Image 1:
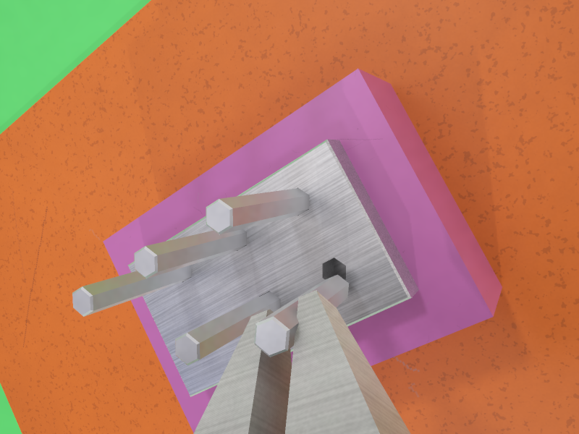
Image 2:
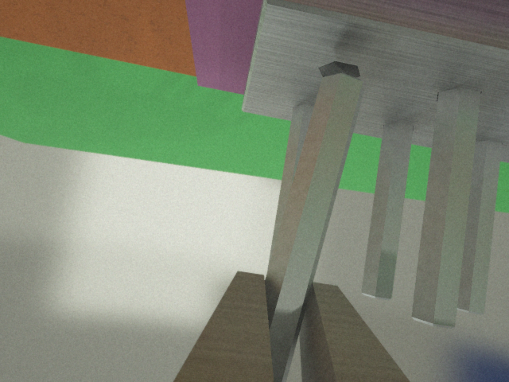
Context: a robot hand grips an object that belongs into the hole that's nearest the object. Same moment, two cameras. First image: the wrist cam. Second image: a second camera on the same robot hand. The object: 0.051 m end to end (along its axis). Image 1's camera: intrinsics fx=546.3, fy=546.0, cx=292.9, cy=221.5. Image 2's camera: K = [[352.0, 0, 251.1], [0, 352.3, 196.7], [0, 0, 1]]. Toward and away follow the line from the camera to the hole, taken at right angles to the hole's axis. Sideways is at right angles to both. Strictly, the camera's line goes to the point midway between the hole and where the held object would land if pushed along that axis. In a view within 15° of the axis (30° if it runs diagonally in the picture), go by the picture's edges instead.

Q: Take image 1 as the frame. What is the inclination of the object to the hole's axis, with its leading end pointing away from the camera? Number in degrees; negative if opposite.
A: 7.0
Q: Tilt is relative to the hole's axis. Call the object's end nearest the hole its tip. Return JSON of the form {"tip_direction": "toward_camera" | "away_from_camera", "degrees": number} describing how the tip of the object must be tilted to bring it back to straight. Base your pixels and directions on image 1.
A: {"tip_direction": "toward_camera", "degrees": 7.0}
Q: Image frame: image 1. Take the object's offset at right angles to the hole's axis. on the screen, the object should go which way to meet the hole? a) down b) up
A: b
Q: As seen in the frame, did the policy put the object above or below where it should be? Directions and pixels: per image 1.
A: Below
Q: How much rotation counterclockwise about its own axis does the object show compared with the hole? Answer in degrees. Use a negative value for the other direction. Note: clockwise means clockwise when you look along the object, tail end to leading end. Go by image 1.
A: -3.9
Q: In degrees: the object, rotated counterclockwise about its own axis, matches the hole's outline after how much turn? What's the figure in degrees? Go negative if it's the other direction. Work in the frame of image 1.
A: 3.9
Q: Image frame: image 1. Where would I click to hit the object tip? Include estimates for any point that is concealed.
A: [336, 288]
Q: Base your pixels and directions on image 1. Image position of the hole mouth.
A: [333, 271]
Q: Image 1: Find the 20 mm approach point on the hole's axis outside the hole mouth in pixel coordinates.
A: [305, 287]
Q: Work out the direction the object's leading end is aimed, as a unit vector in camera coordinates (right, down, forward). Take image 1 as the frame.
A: [0.31, -0.06, 0.95]
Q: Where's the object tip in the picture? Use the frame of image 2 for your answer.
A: [344, 82]
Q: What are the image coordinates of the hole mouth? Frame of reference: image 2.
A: [339, 72]
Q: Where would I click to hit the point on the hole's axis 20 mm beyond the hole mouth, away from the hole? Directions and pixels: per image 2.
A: [323, 178]
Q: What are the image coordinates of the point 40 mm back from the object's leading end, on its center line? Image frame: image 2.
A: [279, 315]
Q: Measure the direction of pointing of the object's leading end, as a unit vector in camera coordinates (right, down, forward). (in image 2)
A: [0.28, -0.95, 0.10]
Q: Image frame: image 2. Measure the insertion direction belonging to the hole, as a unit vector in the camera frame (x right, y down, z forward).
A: [0.16, -0.98, 0.09]
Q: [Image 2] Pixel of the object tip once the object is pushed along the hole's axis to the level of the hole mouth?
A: [347, 61]
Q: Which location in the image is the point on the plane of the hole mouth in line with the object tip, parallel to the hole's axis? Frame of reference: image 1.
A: [341, 285]
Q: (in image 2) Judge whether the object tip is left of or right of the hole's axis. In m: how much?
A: right, 0.001 m
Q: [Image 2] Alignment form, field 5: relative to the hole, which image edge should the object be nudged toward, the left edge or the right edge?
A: Left edge
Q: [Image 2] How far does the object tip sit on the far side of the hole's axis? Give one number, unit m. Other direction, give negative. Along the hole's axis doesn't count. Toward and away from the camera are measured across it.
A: -0.004
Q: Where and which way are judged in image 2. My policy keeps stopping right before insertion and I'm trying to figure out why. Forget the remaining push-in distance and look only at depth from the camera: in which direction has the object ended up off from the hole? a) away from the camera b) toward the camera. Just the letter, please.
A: b
